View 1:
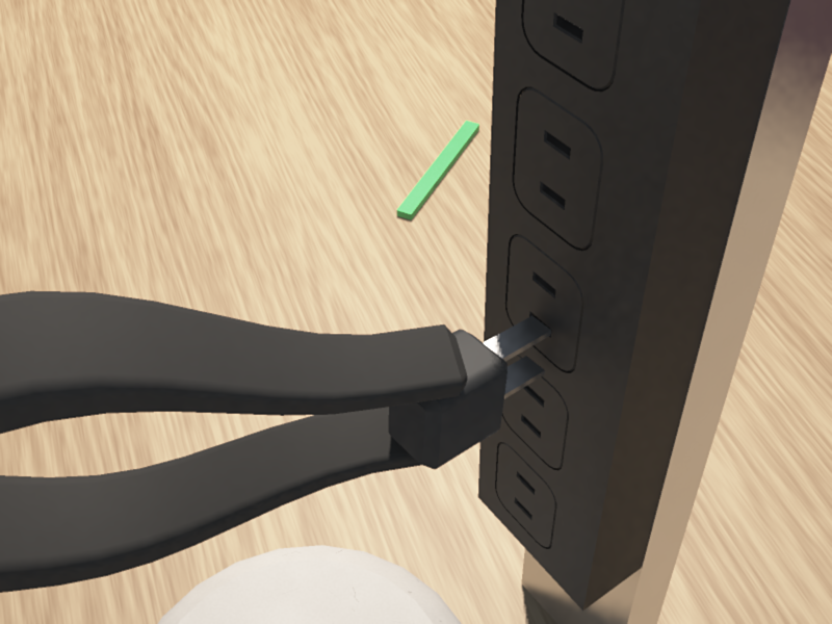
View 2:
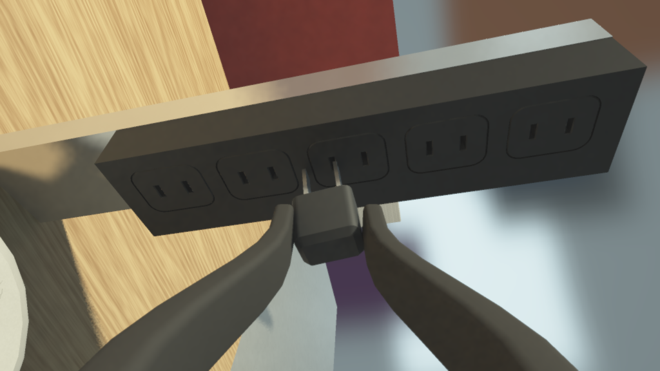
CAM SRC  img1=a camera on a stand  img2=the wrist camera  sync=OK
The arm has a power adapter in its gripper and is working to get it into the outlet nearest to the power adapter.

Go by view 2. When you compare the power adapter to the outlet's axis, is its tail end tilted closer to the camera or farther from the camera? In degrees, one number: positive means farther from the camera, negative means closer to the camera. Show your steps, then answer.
Leading end at (320, 169)
30 mm back along its center line: (328, 228)
If it were straight, that would be at (319, 226)
The difference has a component of 2.1 px farther from the camera
At about 1.86 px/mm, that's 2.1 / 1.86 = 1.1 mm
Its tail end leans asin(1.1 / 30) = 2° that way, so its leading end points closer to the camera
=> 2

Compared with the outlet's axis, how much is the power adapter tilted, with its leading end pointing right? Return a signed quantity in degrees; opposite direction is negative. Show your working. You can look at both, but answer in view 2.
Leading end at (320, 169)
30 mm back along its center line: (328, 228)
If it were straight, that would be at (319, 226)
The difference has a component of 8.9 px right
At about 2.85 px/mm, that's 8.9 / 2.85 = 3.1 mm
Its tail end leans asin(3.1 / 30) = 6° that way, so its leading end points left
=> -6

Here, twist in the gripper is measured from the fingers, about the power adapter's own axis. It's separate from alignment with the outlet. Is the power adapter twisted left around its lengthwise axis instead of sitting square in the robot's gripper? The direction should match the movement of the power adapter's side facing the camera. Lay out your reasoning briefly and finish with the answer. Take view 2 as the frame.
Across its leading end, its midline runs from (303, 174) to (337, 165)
Square in the fingers, that would run from (303, 171) to (338, 168)
So it's rolled about 14° left
=> Yes

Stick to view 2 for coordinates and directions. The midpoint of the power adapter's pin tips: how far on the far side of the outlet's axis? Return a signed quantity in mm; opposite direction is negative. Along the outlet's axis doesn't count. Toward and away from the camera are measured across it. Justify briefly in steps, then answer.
View 2: leading end at (320, 169), outlet at (348, 161)
View 1: leading end at (539, 345), outlet at (542, 305)
Let g be the gap along the axis, d the offset away from view 2's camera, and s the offset to the right in view 2
s ≈ -11.3 mm
In view 2 it looks 2.8 mm out along the axis: 0.65 g + 0.76 d + 0.04 s = 2.8
In view 1 it looks 5.2 mm out along the axis: 0.87 g - 0.2 d - 0.45 s = 5.2
Solving: g = 0.9 mm, d = 3.5 mm
=> 3.5

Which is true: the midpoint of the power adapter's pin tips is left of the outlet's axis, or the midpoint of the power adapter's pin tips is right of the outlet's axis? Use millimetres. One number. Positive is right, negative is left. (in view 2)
-11.3
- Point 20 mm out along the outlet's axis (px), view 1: (472, 344)
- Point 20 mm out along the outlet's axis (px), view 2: (350, 197)
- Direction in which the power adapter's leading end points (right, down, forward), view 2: [-0.10, -0.72, 0.69]
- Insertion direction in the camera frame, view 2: [0.01, -0.70, 0.72]
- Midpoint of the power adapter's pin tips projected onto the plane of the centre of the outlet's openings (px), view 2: (320, 168)
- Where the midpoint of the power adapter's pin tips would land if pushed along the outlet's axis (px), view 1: (542, 343)
